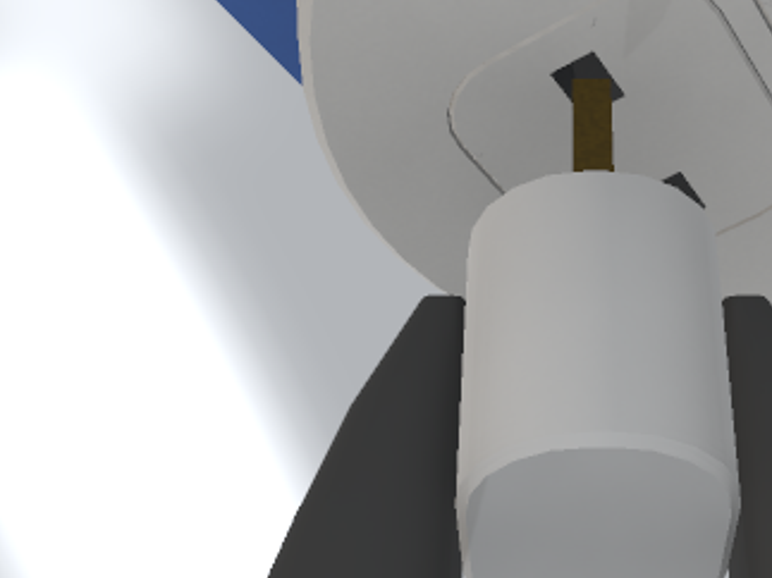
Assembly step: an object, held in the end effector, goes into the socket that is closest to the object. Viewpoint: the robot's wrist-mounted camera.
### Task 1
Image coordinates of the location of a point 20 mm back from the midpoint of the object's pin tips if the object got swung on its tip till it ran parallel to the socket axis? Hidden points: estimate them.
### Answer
(616, 304)
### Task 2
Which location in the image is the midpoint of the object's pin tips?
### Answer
(588, 171)
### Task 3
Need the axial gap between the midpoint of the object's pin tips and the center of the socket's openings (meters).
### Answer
0.003
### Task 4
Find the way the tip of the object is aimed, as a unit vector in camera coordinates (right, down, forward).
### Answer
[0.00, -0.81, 0.59]
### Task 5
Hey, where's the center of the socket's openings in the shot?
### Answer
(633, 145)
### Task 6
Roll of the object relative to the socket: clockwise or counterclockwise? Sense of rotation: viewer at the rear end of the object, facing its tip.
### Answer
clockwise
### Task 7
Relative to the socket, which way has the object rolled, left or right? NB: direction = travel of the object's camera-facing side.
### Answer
right
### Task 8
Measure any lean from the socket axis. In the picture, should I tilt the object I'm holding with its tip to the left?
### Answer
Yes
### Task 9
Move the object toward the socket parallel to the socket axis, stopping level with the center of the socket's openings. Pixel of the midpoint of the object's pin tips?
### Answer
(585, 155)
